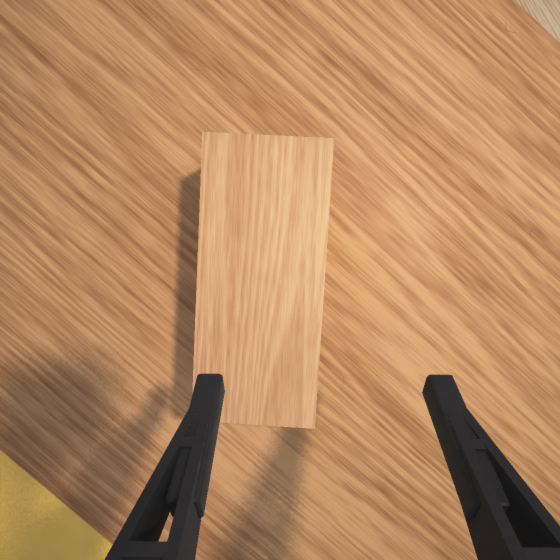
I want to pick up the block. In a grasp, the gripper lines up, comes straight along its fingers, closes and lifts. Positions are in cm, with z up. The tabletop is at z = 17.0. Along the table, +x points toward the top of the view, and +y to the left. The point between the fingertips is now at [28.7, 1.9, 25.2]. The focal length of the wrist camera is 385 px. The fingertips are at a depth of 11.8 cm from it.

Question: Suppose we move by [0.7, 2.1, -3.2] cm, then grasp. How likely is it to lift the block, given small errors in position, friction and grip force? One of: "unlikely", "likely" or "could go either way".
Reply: unlikely
